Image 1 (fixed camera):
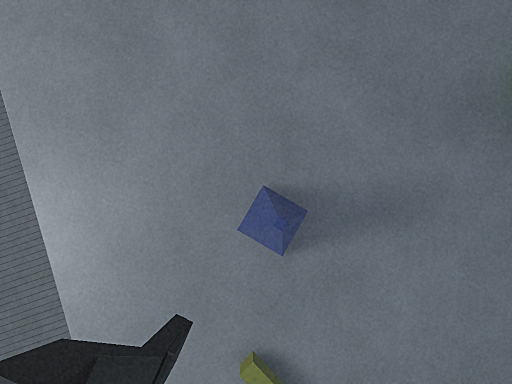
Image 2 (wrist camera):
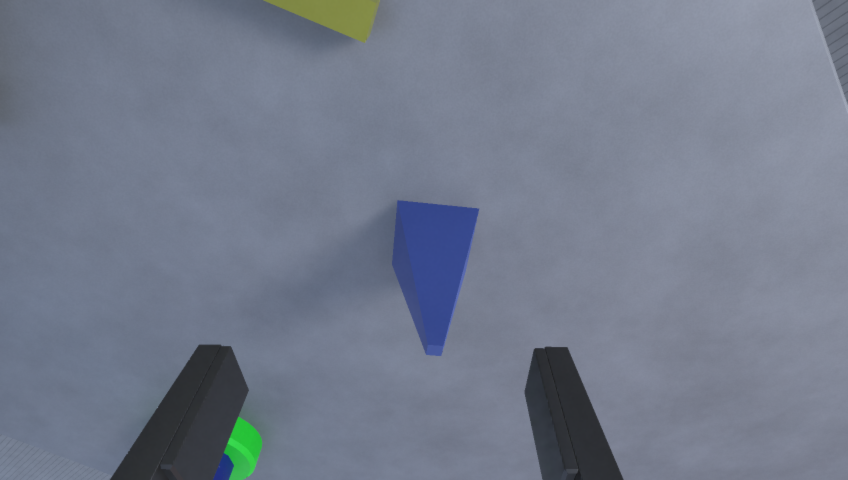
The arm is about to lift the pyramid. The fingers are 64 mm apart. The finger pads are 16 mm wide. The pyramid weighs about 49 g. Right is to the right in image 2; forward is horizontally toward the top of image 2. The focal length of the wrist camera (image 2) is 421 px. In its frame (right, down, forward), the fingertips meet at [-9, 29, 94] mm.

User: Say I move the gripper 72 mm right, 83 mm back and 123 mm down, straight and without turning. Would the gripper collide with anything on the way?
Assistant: Yes
